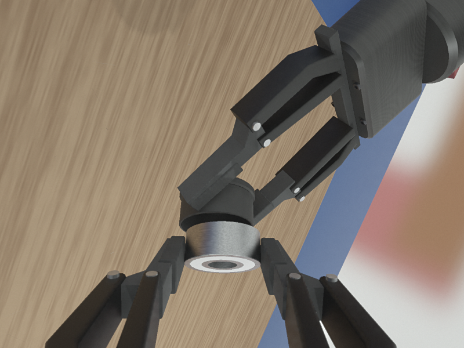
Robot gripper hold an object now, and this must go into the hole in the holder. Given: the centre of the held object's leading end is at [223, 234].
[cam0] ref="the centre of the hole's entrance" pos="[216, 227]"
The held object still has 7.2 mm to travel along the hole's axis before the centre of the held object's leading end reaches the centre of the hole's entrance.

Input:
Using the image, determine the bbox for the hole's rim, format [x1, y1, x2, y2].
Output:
[181, 212, 251, 238]
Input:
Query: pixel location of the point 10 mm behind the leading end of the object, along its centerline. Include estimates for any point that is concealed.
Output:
[222, 251]
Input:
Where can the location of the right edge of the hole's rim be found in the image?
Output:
[251, 227]
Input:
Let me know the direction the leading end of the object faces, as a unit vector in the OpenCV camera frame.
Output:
[0.01, -0.87, 0.50]
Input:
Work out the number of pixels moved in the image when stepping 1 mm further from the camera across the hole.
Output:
0.6
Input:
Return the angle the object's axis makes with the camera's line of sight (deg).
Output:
71
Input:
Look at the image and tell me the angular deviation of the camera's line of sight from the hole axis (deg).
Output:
69
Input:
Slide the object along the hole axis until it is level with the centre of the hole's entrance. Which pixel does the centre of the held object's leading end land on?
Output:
[223, 223]
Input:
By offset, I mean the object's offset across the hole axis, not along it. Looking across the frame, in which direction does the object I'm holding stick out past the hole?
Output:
To the right.
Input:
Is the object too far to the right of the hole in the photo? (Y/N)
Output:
Y
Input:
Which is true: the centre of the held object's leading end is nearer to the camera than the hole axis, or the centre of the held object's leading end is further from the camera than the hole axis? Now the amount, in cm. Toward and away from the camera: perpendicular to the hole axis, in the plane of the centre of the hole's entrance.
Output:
0.7 cm nearer
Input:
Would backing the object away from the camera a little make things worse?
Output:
No
